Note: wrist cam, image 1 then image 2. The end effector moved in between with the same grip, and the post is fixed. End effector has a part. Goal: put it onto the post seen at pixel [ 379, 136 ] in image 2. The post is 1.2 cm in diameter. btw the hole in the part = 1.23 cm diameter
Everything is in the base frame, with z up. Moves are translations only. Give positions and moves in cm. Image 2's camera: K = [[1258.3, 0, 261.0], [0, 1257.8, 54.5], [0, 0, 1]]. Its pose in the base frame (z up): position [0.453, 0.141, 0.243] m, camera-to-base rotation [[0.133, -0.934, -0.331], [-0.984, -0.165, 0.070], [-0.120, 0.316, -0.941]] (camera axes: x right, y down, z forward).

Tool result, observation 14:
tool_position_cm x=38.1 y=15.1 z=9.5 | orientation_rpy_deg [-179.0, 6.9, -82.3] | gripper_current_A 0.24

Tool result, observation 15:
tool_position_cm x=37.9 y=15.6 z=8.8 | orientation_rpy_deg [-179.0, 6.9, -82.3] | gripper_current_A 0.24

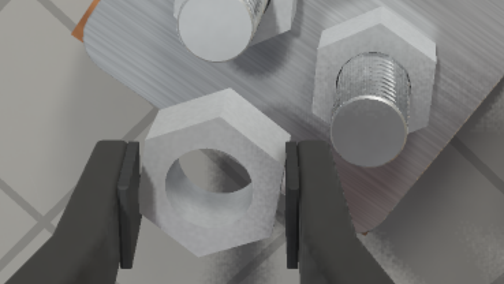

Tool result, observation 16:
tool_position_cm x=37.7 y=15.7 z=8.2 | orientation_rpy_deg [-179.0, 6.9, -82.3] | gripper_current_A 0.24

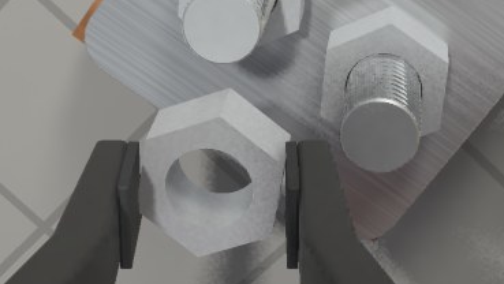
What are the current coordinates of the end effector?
x=37.7 y=15.7 z=8.2
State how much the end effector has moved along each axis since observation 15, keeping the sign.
x=-0.2 y=0.1 z=-0.6
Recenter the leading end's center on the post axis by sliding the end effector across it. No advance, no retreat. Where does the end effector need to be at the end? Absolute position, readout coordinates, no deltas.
x=38.3 y=13.5 z=8.2
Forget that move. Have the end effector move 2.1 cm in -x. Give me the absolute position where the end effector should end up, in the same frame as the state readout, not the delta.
x=35.6 y=15.7 z=8.2
